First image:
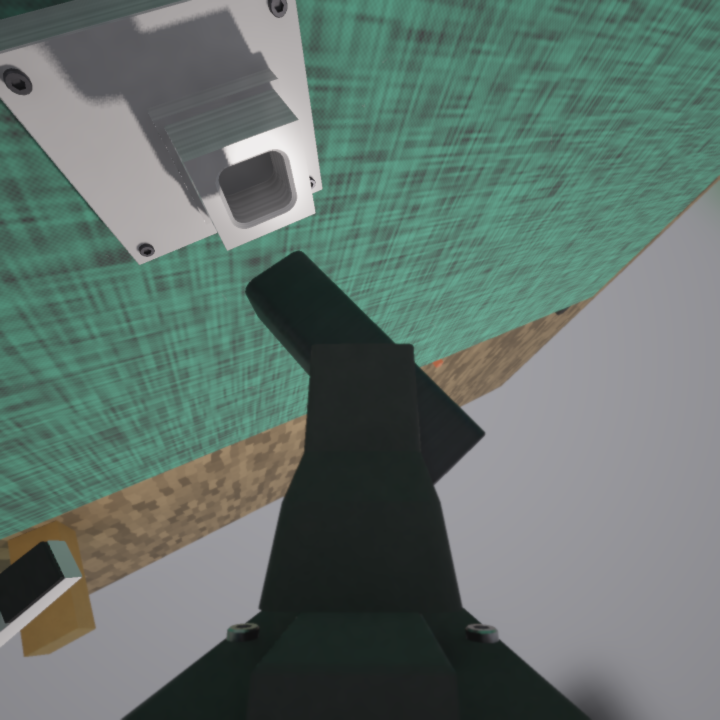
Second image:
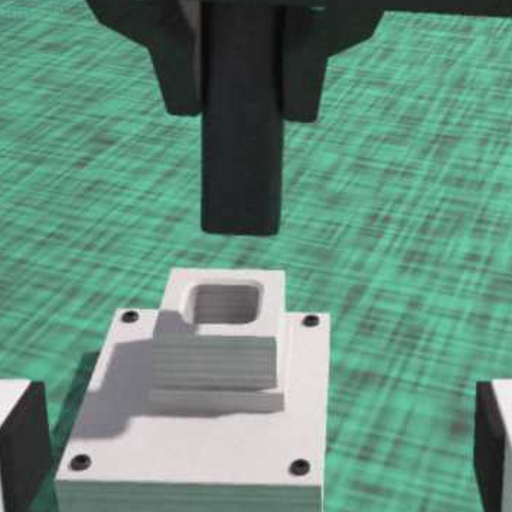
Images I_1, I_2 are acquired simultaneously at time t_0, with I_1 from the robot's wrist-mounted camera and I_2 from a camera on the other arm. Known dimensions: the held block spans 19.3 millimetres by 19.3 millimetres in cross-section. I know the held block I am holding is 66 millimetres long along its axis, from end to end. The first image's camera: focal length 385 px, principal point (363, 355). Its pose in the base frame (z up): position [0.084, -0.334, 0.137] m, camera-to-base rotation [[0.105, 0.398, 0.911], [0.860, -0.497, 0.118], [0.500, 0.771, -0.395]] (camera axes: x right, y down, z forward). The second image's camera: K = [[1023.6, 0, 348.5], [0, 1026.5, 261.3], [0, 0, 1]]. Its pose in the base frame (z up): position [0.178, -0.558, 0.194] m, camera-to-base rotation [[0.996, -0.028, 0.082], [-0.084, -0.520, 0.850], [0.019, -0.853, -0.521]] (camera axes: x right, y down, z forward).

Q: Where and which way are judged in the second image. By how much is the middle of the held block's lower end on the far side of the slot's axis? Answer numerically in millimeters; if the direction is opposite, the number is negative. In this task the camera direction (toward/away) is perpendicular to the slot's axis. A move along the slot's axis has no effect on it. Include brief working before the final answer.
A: The second image: tip at (241, 223), slot at (221, 300)
The first image: tip at (279, 286), slot at (259, 191)
Let g be the gap along the axis, d the offset away from the second image's camera, and s the offset to the right in the second image
s ≈ 6.2 mm
In the second image it looks 19.0 mm out along the axis: 0.83 g + 0.55 d - 0.01 s = 19.0
In the first image it looks -9.7 mm across the axis (right is positive): 1.0 d - 0.1 s = -9.7
Solving: g = 29.0 mm, d = -9.1 mm
Answer: -9.1
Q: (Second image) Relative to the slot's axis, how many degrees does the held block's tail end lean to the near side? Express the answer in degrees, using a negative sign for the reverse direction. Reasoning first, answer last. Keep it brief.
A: If it were straight, the held block would be seen about 61° from end-on
It's seen about 72° from end-on
Its tail end leans 72 - 61 = 11° to the far side, so its tip points to the near side
Answer: -11
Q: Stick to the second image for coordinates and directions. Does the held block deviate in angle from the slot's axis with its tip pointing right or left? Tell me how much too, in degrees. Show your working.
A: Tip at (241, 223)
50 mm back along its center line: (246, 20)
If it were straight, that would be at (234, 30)
The difference has a component of 13.5 px right
At about 4.36 px/mm, that's 13.5 / 4.36 = 3.1 mm
Its tail end leans asin(3.1 / 50) = 4° that way, so its tip points left
Answer: Left, 4°
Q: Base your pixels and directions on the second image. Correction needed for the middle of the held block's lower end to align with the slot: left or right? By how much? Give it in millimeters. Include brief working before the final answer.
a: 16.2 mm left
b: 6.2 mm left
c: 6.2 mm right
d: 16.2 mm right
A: Tip at (241, 223), slot at (221, 300)
Gap along the axis ≈ 28.8 mm
Pushed straight in, it lands at (245, 318)
Its miss has a component of 23.2 px right
Scale that way ≈ 3.73 px/mm
Offset = 23.2 / 3.73 = 6.2 mm
Answer: b
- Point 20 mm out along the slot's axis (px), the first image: (288, 235)
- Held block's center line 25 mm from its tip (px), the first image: (336, 346)
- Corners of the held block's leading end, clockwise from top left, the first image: (240, 285), (301, 244), (311, 286), (260, 322)
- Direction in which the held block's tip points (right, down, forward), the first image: [-0.66, -0.68, 0.31]
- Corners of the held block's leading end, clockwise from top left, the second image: (207, 210), (281, 213), (278, 238), (198, 234)
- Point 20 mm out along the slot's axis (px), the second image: (218, 236)
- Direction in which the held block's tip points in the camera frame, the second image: [-0.06, 0.94, 0.35]
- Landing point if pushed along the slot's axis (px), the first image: (241, 221)
